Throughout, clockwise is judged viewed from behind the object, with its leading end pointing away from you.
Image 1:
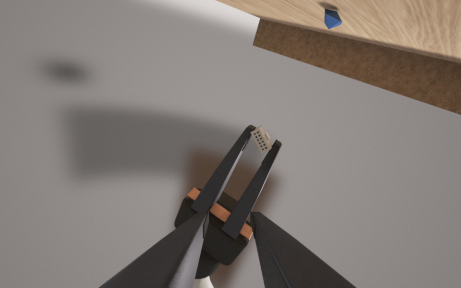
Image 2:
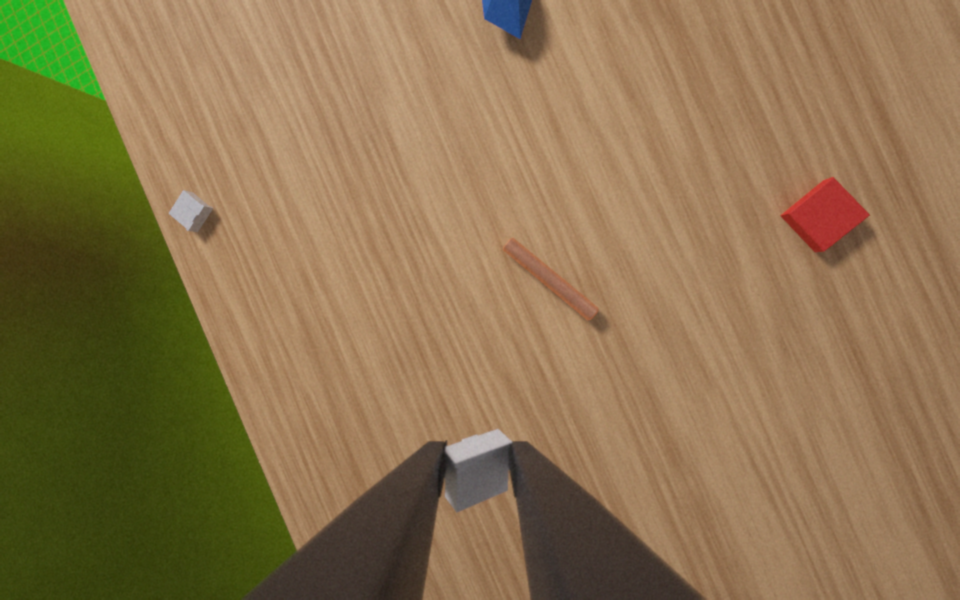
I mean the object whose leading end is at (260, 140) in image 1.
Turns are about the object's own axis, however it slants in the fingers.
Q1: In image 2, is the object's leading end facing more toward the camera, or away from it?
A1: away
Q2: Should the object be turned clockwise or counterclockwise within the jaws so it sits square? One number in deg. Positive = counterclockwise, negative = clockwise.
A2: -31
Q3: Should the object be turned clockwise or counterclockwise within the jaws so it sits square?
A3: clockwise
